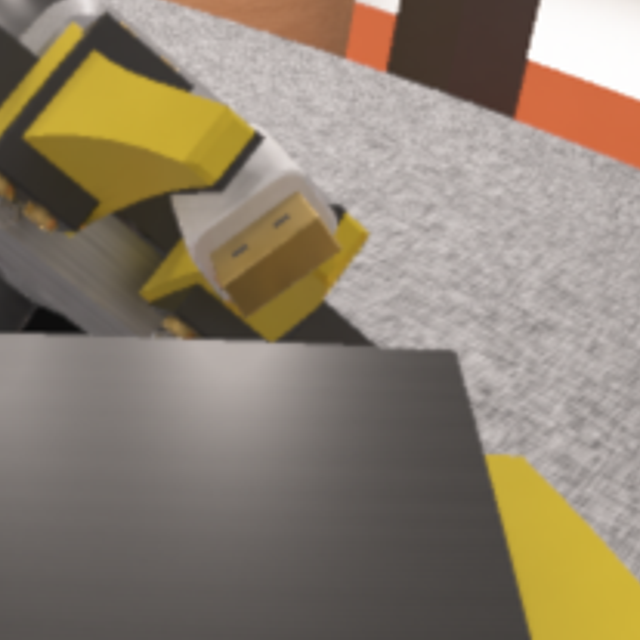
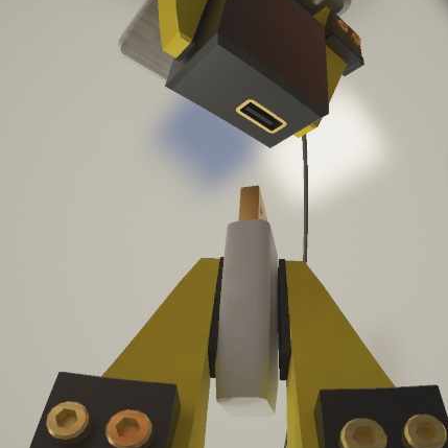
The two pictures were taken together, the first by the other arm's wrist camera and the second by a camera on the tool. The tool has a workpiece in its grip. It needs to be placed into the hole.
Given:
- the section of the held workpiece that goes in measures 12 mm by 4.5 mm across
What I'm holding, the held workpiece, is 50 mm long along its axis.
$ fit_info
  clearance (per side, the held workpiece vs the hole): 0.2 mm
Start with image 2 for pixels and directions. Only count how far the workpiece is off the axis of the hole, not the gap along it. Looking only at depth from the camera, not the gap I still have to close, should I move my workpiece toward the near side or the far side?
Toward the near side.
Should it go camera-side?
Yes.
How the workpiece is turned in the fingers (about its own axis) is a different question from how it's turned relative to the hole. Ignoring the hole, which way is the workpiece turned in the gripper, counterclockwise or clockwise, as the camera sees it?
It's turned counterclockwise in the gripper.
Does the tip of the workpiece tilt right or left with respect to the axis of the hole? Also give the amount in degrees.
left, 3°
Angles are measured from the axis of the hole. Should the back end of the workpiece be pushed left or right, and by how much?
Left, 3°
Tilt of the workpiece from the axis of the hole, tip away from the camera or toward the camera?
away
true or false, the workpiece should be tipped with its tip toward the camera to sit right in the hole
true
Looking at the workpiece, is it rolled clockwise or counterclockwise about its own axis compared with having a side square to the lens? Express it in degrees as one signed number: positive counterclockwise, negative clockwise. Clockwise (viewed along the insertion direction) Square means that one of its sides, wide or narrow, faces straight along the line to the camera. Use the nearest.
12
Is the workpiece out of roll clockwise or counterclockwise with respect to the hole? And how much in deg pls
clockwise, 37°
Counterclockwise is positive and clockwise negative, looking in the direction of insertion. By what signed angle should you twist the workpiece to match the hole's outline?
+37°
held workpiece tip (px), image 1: x=282, y=267
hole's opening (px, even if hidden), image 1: x=275, y=442
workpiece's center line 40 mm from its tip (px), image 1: x=232, y=185
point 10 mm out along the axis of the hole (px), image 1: x=272, y=372
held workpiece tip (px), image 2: x=254, y=203
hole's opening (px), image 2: x=261, y=116
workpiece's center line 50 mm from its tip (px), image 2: x=247, y=407
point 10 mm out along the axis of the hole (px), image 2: x=258, y=144
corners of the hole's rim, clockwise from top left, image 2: x=238, y=110, x=250, y=101, x=283, y=123, x=271, y=131
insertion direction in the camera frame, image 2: [0.10, -0.91, 0.40]
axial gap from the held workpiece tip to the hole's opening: 27.2 mm
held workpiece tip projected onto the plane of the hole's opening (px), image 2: x=262, y=120
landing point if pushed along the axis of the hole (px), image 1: x=292, y=431
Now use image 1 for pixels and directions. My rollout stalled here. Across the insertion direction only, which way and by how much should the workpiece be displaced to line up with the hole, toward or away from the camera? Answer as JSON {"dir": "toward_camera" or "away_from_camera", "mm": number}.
{"dir": "away_from_camera", "mm": 1.0}
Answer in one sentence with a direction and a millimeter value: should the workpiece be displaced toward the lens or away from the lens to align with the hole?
It should be displaced 1.0 mm away from the lens.
